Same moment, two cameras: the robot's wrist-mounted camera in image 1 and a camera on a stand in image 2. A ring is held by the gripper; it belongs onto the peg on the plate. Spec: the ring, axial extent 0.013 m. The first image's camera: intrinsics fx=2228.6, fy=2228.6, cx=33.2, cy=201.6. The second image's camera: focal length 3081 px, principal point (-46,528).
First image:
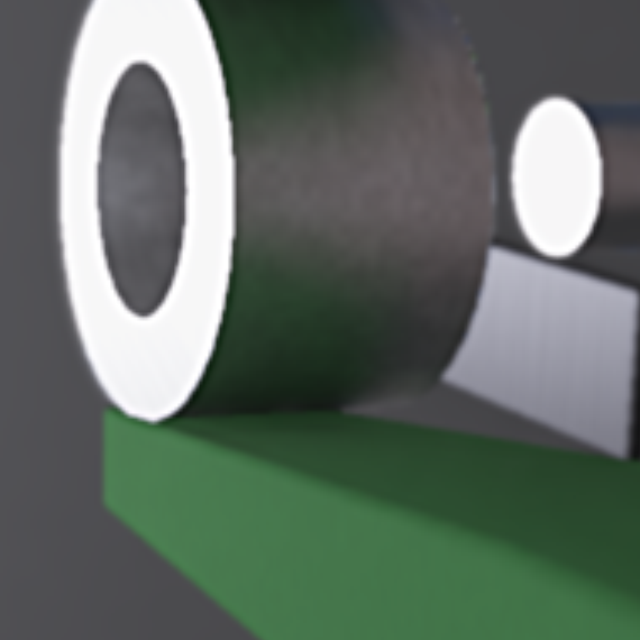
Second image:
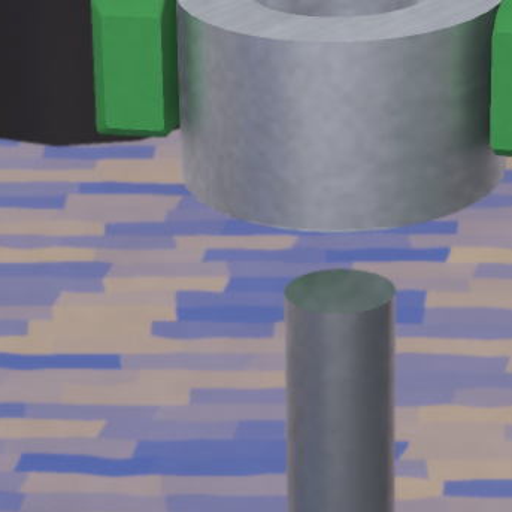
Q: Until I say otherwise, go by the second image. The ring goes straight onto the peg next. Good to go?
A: Yes. It's lined up and straight, so guide it straight on.

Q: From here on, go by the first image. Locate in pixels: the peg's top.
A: (555,177)

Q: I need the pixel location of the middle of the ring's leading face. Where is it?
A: (384,186)

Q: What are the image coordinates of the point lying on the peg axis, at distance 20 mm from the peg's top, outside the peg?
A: (185,181)

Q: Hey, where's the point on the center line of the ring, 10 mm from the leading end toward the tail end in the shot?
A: (195,188)

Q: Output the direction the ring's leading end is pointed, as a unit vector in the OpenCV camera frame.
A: [0.95, -0.01, 0.32]

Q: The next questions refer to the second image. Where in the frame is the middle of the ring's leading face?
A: (342,170)

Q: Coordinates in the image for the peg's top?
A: (339,290)

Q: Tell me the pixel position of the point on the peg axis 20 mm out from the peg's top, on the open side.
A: (338,11)

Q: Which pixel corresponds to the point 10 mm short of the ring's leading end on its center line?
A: (341,28)

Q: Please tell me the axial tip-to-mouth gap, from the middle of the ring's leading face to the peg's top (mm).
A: 9.1

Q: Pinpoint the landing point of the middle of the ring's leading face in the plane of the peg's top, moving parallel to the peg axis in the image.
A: (342,295)

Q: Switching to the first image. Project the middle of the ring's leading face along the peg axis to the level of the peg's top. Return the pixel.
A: (547,184)

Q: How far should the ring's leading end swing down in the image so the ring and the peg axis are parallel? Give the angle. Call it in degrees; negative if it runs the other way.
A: 0
